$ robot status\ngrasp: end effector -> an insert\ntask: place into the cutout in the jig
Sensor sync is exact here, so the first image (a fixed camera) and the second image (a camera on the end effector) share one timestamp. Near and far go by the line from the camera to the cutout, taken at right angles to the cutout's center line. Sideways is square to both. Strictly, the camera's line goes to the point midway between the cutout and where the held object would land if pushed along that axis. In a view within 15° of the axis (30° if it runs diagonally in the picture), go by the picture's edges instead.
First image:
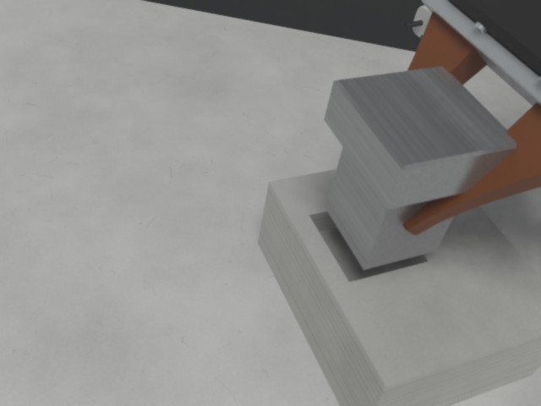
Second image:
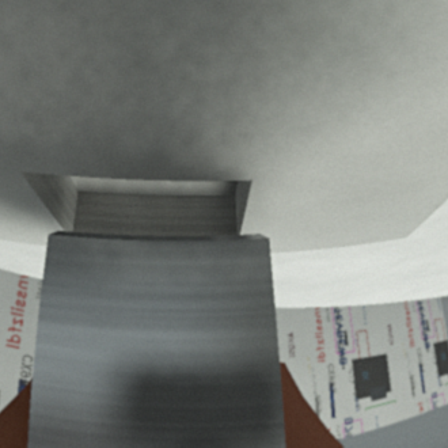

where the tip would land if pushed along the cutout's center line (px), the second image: [166, 218]
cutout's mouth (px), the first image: [367, 237]
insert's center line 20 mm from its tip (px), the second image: [163, 364]
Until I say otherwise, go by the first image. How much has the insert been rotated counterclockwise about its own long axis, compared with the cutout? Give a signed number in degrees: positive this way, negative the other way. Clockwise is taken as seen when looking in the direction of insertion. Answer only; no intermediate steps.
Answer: 0
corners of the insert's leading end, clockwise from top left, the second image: [58, 230], [260, 233], [244, 274], [96, 273]
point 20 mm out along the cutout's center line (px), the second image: [139, 318]
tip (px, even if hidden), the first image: [378, 231]
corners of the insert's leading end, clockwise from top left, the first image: [328, 211], [392, 197], [431, 251], [364, 268]
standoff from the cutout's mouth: 8.4 mm
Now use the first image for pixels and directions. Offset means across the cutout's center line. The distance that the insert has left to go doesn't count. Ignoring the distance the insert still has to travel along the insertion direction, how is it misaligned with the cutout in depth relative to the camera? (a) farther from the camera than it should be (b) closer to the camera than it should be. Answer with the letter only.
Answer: b
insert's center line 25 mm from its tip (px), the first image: [396, 187]
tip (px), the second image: [164, 259]
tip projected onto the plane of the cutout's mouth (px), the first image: [373, 244]
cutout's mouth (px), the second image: [144, 218]
